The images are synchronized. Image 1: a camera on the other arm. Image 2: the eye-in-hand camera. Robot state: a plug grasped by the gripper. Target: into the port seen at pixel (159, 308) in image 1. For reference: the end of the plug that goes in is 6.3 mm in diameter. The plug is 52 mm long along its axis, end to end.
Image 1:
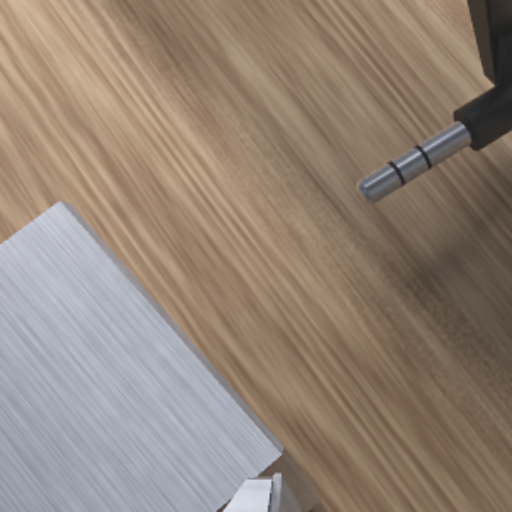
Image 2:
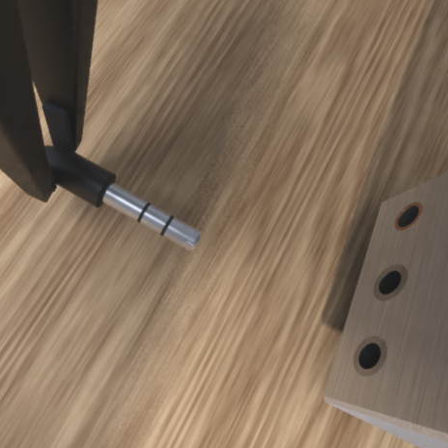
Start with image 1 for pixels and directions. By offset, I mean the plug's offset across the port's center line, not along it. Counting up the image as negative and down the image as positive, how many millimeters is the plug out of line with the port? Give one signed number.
+8.0 mm

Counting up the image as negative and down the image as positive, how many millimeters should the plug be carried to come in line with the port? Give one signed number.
-8.0 mm

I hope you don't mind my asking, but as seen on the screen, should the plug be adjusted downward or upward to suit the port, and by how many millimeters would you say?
Upward, 8.0 mm

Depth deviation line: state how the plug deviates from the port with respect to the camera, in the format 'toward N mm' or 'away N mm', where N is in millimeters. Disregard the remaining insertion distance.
toward 3.4 mm

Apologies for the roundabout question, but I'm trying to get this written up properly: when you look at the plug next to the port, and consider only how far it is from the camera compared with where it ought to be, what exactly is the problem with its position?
It's too close to the camera

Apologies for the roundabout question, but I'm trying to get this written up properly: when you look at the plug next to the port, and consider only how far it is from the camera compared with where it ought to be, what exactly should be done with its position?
Move it farther from the camera

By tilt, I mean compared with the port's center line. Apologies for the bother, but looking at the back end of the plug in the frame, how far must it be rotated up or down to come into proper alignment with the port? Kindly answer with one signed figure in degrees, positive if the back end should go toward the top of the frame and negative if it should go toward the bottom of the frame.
+7°

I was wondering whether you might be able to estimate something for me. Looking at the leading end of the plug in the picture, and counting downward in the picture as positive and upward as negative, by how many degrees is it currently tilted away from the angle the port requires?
-7°
